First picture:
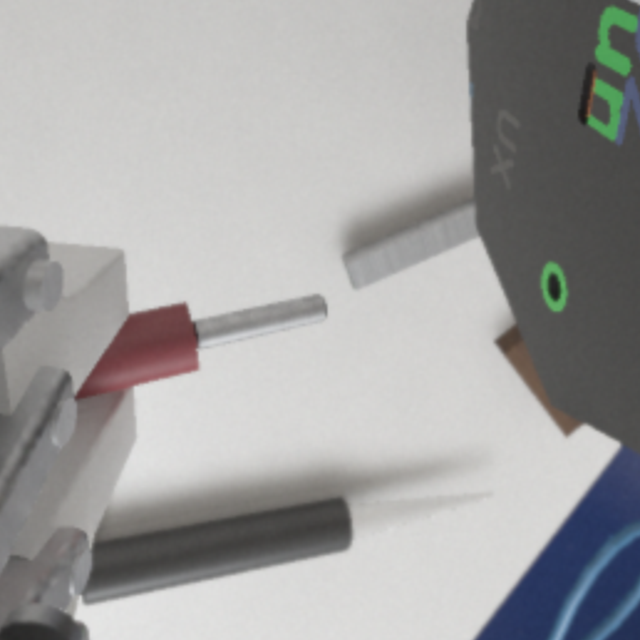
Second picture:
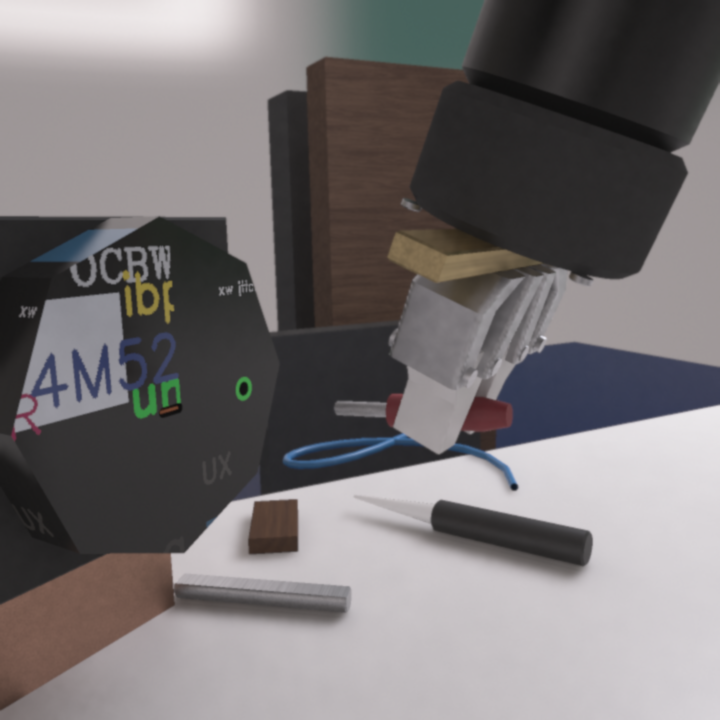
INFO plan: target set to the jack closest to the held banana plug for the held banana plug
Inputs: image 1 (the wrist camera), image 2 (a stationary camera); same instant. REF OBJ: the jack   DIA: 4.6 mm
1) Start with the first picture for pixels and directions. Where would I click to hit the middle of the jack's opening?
(554, 287)

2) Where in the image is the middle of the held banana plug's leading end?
(324, 306)

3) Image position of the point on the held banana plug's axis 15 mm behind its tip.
(215, 330)

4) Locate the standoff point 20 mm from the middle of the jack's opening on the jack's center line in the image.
(431, 302)

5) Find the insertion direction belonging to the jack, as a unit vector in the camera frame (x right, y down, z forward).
[0.92, -0.07, 0.38]

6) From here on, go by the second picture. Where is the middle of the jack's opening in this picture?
(243, 388)

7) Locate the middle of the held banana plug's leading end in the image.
(336, 408)

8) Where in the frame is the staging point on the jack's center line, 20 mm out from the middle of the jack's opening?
(294, 395)

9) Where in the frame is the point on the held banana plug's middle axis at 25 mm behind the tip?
(415, 411)

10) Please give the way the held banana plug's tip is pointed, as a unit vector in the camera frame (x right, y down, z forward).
[-0.88, -0.01, 0.47]

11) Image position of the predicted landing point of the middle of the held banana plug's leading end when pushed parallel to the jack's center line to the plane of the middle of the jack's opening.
(244, 395)

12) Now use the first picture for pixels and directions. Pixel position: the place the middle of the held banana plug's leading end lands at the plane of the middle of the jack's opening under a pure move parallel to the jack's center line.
(547, 279)
